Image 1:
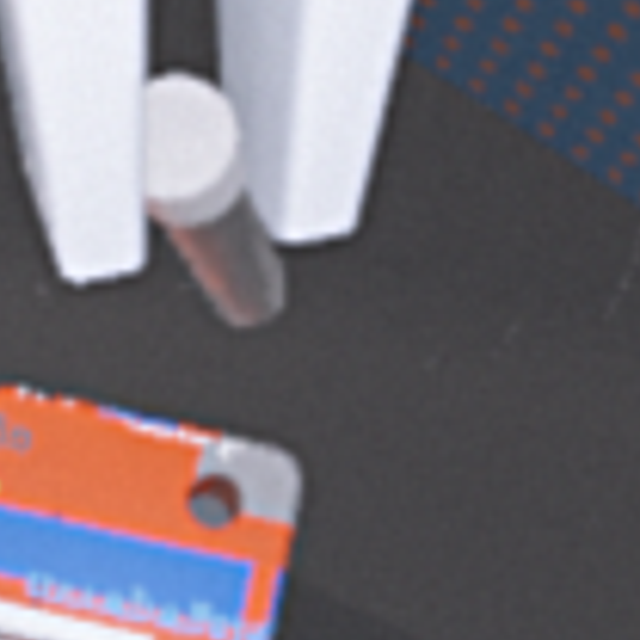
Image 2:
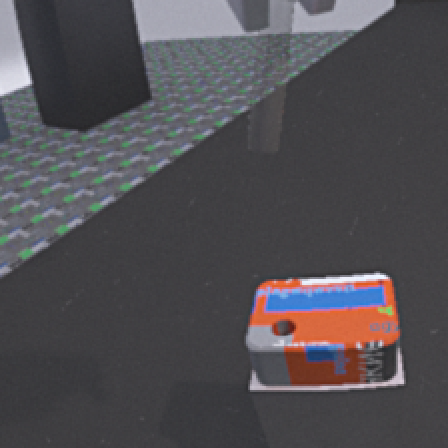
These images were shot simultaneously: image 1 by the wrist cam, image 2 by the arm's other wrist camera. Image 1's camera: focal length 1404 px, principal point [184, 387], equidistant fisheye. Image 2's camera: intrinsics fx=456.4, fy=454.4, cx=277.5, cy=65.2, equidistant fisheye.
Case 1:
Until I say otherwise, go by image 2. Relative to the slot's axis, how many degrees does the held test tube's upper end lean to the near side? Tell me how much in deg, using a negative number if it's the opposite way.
-3.3
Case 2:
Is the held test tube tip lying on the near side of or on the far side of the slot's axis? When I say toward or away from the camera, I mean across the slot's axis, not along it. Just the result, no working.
Near side
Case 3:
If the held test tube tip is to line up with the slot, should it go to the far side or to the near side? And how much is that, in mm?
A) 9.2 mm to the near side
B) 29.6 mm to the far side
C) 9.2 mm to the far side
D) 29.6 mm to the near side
C
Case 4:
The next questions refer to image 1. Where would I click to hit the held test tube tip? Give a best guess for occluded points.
[249, 291]
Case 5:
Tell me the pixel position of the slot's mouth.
[215, 500]
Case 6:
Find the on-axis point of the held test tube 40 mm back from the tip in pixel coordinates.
[183, 160]
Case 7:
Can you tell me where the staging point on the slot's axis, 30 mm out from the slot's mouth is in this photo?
[237, 462]
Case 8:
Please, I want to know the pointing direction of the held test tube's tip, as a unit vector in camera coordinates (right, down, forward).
[0.17, 0.19, 0.97]
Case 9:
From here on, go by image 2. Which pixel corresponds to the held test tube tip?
[262, 149]
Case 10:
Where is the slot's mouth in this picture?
[283, 326]
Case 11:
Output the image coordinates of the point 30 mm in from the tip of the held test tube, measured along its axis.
[274, 33]
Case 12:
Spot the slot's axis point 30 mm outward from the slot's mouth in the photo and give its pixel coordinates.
[270, 264]
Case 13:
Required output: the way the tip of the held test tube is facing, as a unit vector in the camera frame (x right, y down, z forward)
[-0.10, 0.98, 0.16]
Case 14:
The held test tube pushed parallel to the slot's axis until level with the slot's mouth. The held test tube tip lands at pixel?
[297, 343]
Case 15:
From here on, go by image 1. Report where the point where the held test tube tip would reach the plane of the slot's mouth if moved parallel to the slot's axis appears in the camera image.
[192, 443]
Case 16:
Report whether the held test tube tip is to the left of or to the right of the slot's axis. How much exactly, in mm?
Left, 3.6 mm
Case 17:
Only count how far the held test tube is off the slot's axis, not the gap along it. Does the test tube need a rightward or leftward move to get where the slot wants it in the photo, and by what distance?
Rightward, 3.6 mm
